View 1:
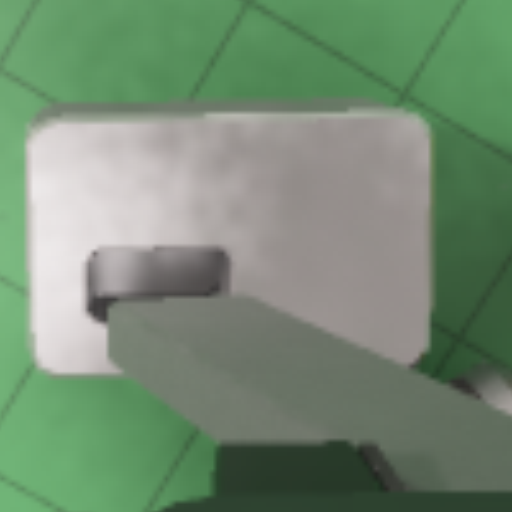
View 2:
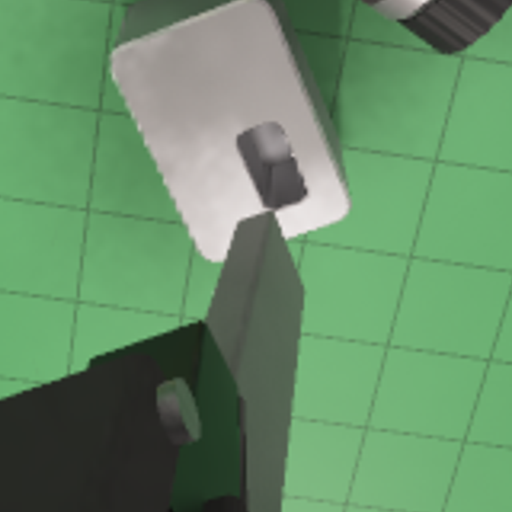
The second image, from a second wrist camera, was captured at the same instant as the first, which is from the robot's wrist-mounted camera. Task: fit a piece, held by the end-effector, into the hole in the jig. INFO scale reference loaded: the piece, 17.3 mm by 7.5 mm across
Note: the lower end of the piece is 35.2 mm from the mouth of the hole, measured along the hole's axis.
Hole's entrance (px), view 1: x=159, y=286
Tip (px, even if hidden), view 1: x=180, y=329
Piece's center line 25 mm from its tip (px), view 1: x=253, y=371
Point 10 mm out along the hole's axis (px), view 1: x=165, y=299
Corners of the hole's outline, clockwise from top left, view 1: x=86, y=251, x=232, y=248, x=232, y=321, x=87, y=323
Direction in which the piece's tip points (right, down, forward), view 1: [-0.22, -0.16, 0.96]
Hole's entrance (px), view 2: x=272, y=168
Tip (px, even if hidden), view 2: x=271, y=257
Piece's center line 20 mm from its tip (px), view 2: x=262, y=301
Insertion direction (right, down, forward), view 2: [0.02, -0.38, 0.92]
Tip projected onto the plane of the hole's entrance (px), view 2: x=267, y=169
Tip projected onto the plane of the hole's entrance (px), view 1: x=159, y=277
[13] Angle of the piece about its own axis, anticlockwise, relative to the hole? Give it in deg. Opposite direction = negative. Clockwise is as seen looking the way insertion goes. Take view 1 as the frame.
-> -0.2
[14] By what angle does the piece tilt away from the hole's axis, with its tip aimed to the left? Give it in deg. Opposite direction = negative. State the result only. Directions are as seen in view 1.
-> 12.4
